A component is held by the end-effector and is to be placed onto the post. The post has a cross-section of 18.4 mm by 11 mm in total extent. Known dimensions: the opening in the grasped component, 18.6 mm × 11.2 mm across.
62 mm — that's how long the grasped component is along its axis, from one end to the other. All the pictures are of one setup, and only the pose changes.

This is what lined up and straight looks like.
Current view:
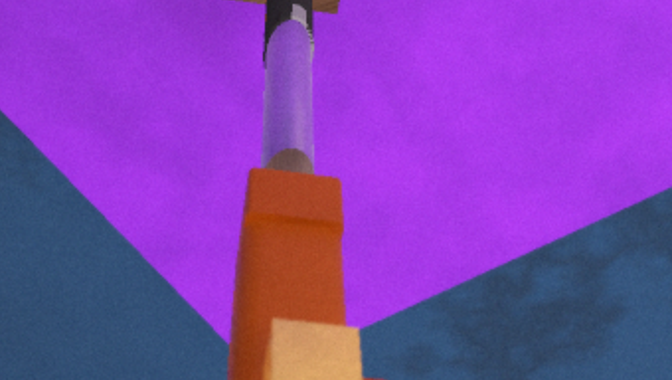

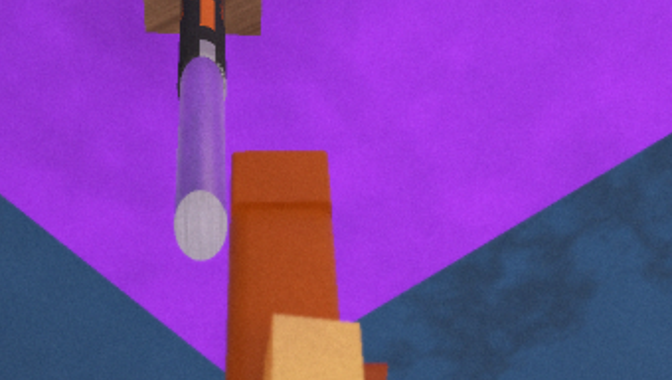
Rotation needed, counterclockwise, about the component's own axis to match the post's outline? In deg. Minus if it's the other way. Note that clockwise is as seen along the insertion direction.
-3.5
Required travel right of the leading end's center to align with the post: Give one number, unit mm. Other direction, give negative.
-15.8
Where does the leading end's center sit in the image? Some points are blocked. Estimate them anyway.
(280, 200)
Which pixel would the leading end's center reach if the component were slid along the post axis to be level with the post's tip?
(276, 164)
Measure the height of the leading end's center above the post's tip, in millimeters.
12.1 mm

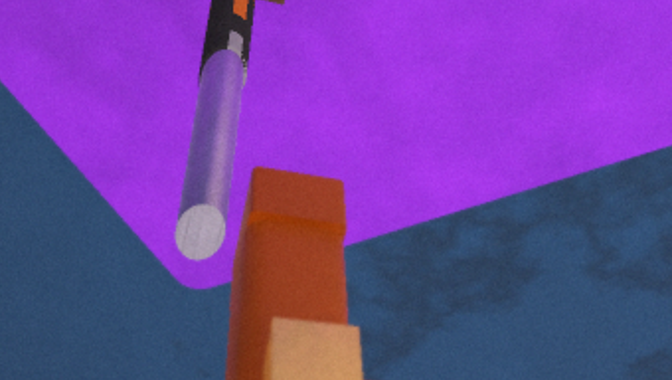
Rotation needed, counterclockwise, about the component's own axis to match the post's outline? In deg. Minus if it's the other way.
-3.5
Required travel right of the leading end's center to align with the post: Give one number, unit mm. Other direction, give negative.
-17.6
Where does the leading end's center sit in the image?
(286, 224)
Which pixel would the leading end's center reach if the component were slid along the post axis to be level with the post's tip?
(290, 161)
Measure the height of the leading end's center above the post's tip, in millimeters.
18.1 mm

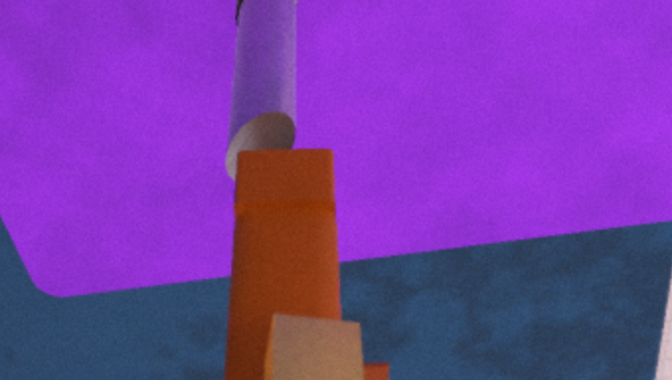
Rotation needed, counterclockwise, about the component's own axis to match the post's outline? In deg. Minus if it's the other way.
-33.6
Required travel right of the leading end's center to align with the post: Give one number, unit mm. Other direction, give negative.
-5.5
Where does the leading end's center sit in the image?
(287, 199)
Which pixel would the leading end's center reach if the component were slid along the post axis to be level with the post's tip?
(288, 177)
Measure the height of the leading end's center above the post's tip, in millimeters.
6.9 mm

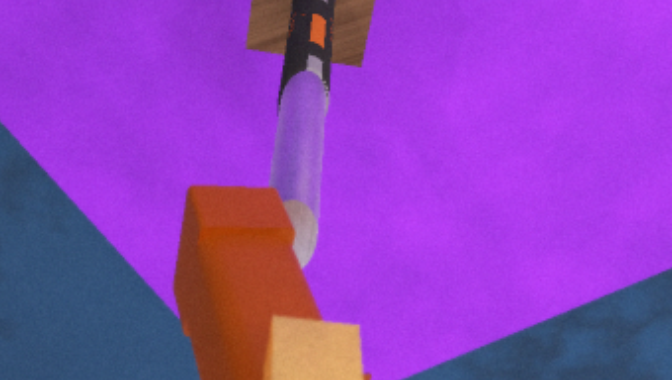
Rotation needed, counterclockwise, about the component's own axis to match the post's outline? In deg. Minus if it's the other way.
3.0
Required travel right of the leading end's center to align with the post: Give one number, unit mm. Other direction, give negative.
12.5
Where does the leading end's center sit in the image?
(223, 240)
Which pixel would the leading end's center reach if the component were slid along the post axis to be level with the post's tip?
(226, 229)
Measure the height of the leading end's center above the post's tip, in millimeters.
3.8 mm

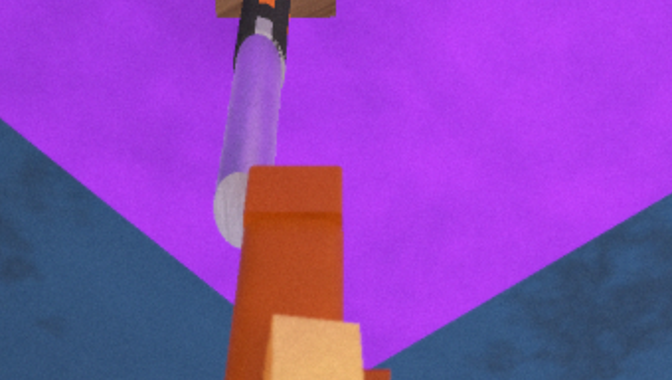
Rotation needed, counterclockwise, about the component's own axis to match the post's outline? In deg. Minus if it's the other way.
-0.6
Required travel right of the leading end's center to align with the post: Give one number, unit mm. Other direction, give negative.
-10.8
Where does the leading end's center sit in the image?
(297, 217)
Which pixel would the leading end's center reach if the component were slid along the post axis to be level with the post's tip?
(297, 212)
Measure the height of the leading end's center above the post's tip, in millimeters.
1.5 mm

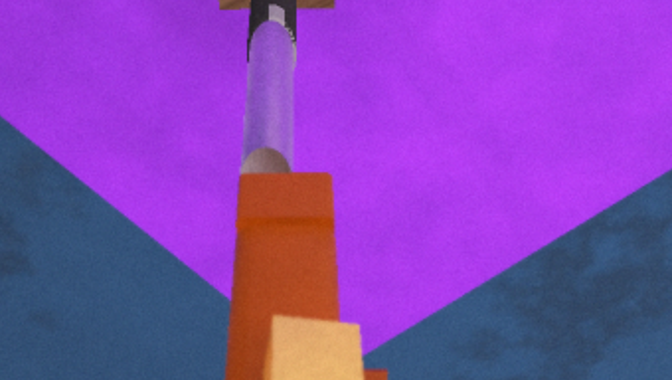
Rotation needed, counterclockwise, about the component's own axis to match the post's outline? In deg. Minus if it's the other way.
-0.2
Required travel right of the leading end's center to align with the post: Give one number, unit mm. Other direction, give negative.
-4.2
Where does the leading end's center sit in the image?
(286, 225)
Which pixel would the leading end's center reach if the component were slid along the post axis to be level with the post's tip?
(287, 185)
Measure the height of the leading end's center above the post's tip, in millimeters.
13.3 mm

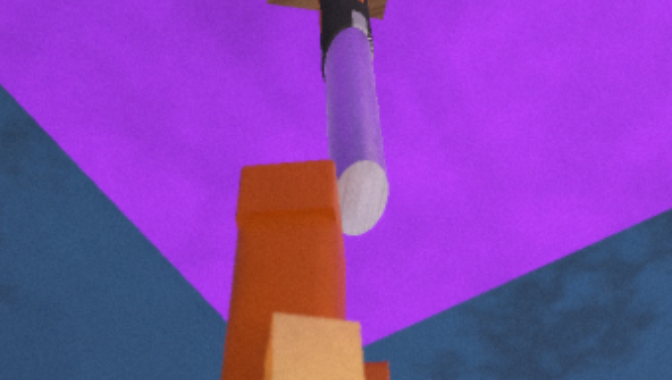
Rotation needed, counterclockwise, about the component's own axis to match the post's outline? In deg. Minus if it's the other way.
-15.1
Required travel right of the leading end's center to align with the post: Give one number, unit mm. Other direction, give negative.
12.6
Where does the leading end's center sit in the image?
(295, 213)
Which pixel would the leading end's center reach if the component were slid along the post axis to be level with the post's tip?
(294, 192)
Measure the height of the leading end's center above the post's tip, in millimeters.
7.0 mm
